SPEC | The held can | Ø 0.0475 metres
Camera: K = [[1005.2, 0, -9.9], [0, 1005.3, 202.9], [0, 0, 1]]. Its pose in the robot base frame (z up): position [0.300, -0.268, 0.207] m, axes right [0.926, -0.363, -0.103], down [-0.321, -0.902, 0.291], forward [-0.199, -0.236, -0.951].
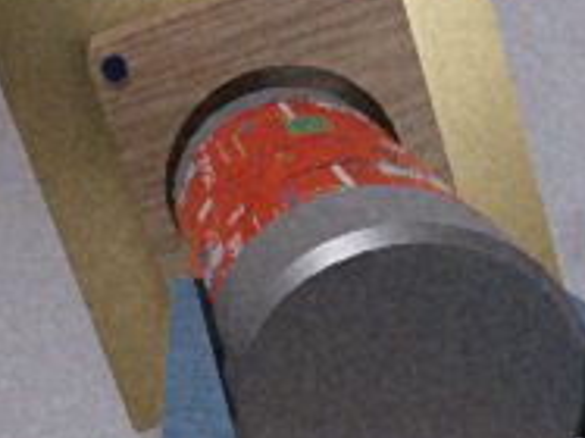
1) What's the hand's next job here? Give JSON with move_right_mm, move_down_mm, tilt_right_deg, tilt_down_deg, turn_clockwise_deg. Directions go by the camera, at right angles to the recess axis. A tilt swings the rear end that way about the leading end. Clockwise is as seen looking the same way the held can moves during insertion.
{"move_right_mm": 1.5, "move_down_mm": -0.4, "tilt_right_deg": 0, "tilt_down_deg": 0, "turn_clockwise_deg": 0}

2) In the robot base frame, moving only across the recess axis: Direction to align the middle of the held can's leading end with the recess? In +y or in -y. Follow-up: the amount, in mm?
-y, 0.2 mm

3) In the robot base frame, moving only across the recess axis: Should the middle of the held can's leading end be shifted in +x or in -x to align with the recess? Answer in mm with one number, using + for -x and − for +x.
-1.6

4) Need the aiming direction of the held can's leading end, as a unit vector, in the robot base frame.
[0.00, 0.00, -1.00]

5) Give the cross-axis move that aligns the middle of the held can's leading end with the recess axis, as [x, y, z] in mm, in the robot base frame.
[1.6, -0.2, 0.0]

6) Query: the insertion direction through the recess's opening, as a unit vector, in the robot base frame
[0.00, 0.00, -1.00]
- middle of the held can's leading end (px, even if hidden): [280, 190]
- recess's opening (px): [282, 180]
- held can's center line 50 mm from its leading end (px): [328, 269]
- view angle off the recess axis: 19°
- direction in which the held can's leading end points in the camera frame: [0.11, -0.29, 0.95]
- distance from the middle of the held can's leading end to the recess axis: 1.6 mm
